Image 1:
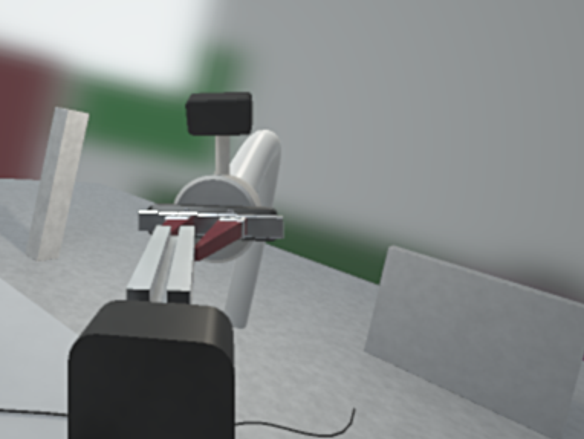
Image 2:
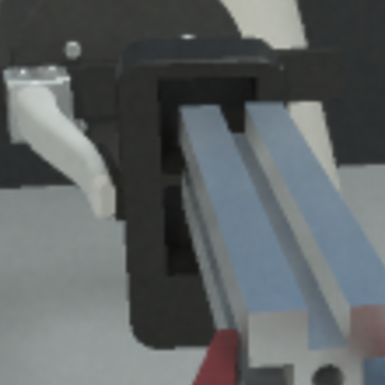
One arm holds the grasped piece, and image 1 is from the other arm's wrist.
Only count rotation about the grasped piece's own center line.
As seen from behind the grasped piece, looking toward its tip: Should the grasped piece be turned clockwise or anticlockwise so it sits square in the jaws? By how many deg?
0 degrees
